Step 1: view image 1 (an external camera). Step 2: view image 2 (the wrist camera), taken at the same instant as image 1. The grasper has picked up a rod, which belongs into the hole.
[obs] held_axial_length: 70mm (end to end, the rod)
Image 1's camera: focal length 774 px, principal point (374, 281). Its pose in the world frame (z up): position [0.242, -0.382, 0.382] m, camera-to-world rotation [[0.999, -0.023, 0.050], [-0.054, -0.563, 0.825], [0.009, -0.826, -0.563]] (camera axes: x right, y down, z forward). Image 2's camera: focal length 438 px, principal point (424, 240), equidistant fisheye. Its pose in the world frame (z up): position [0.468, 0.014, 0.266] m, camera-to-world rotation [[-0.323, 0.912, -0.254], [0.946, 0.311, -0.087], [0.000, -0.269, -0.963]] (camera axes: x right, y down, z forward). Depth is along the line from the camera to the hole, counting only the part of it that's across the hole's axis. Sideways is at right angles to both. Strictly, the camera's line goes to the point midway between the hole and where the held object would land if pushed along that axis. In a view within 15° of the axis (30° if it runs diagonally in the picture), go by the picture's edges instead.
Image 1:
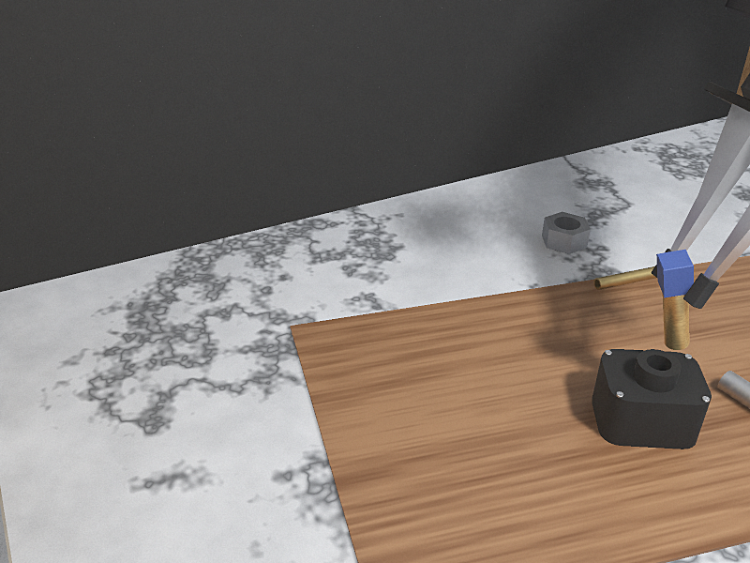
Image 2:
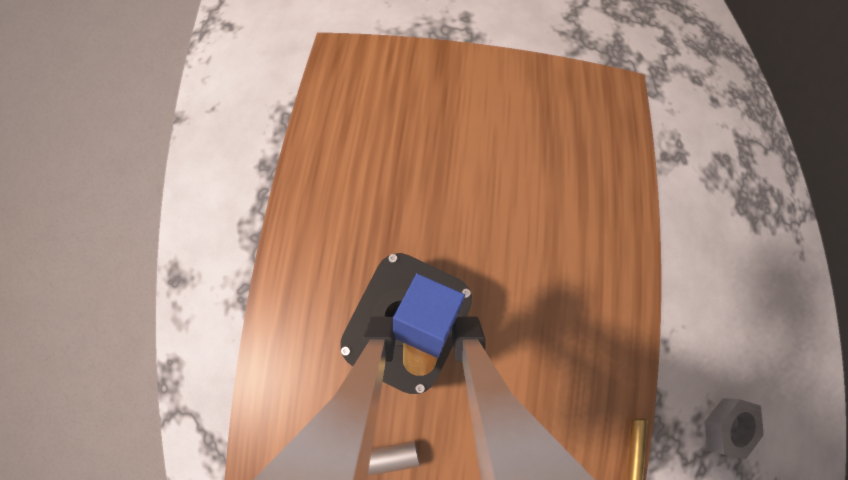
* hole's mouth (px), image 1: (659, 362)
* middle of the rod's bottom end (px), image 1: (676, 342)
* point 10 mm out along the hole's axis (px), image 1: (662, 350)
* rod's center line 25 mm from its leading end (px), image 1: (676, 313)
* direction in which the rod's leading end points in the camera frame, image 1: [0.24, 0.78, 0.58]
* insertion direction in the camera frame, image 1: [-0.01, 0.83, 0.56]
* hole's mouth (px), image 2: (400, 316)
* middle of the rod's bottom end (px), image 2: (419, 359)
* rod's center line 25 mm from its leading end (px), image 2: (422, 344)
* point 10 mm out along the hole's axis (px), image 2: (399, 314)
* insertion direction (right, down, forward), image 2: [0.00, 0.27, 0.96]
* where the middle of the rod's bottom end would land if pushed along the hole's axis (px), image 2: (419, 359)
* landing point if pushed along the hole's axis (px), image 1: (675, 347)
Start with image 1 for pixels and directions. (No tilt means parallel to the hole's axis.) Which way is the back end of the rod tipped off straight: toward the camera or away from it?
The back end is tipped toward the camera.
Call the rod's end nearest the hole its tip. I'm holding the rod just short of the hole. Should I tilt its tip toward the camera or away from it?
Toward the camera.
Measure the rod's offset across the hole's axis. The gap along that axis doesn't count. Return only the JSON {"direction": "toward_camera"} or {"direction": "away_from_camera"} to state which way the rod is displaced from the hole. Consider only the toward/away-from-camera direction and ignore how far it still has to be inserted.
{"direction": "away_from_camera"}
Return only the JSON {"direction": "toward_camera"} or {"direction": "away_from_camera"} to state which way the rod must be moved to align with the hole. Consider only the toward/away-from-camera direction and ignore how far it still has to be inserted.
{"direction": "toward_camera"}
